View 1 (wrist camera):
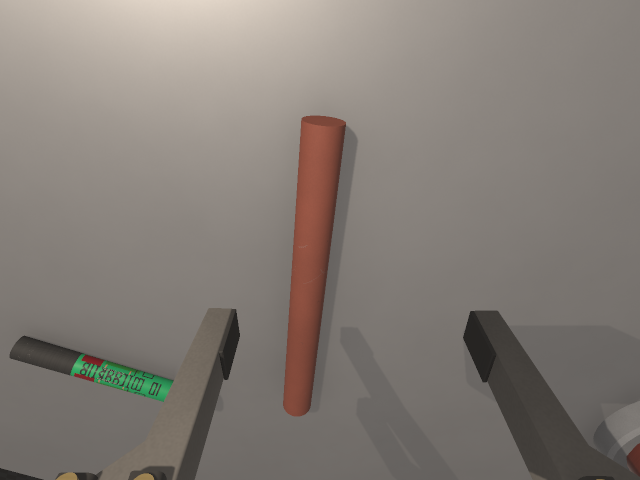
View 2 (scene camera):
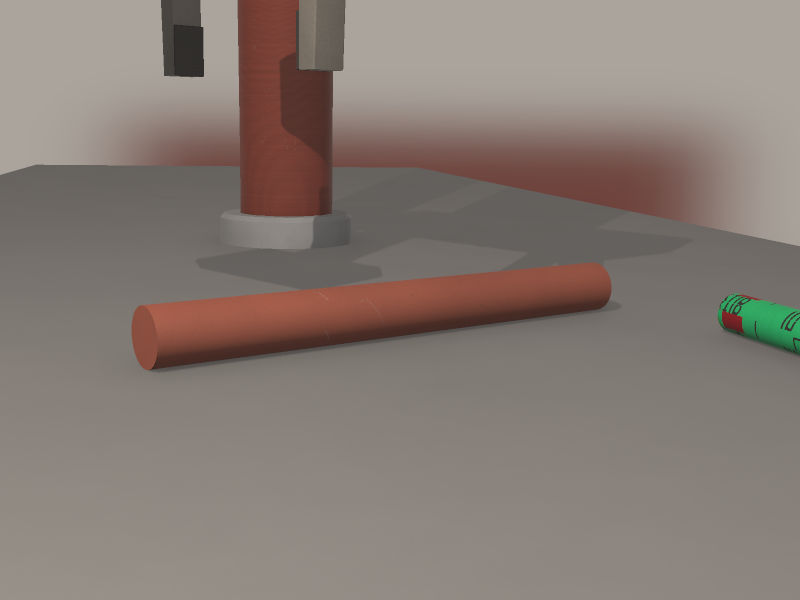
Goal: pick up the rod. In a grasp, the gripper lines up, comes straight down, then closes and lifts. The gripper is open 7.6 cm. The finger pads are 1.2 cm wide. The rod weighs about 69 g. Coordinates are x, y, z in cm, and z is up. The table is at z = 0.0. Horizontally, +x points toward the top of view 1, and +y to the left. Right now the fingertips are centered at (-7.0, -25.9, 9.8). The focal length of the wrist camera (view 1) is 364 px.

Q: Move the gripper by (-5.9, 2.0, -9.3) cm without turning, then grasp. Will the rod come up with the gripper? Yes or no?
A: Yes

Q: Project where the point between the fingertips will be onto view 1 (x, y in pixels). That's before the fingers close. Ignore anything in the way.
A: (307, 290)

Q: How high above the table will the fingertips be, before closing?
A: 0.5 cm

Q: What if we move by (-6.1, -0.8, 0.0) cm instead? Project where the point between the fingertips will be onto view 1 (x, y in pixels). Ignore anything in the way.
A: (365, 432)

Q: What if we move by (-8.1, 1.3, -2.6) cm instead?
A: (315, 406)

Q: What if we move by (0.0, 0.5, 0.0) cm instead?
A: (337, 323)

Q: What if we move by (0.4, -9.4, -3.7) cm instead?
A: (574, 255)
